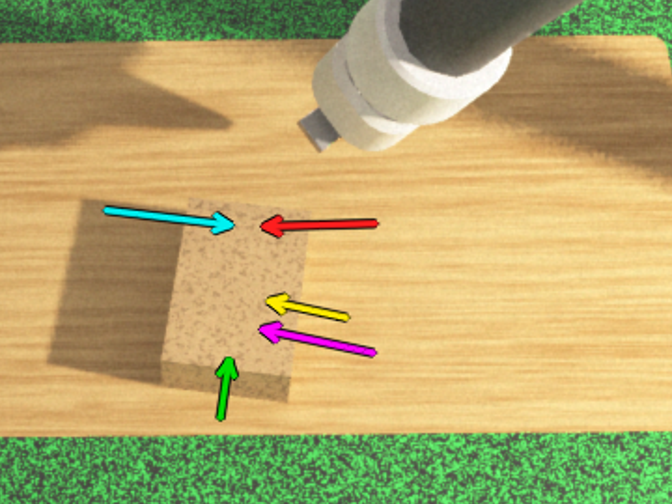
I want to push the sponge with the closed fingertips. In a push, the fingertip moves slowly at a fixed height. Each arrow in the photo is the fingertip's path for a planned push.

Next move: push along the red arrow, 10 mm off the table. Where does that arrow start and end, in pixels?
From (374, 223) to (264, 226)

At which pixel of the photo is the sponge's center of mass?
(237, 298)

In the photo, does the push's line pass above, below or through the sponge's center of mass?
Above it

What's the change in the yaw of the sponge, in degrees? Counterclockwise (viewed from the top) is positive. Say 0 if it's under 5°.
20
